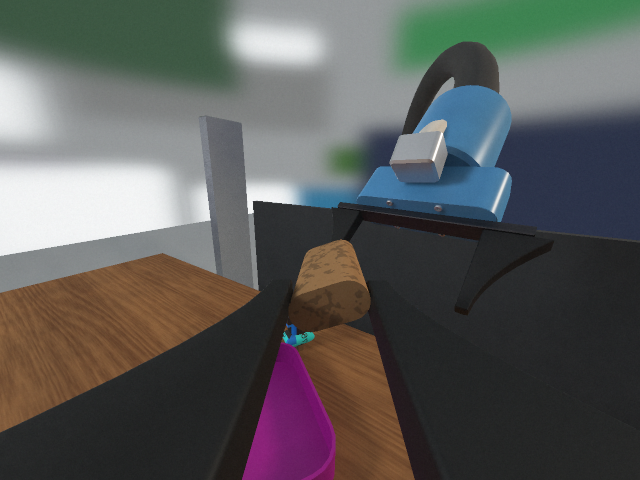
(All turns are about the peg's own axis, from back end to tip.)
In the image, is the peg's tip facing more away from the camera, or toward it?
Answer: Away

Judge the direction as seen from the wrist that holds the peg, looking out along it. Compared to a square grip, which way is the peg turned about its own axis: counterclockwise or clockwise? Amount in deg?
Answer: Counterclockwise, 19.5°

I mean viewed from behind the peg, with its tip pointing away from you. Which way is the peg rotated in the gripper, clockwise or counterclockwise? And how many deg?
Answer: Counterclockwise, 19.5°
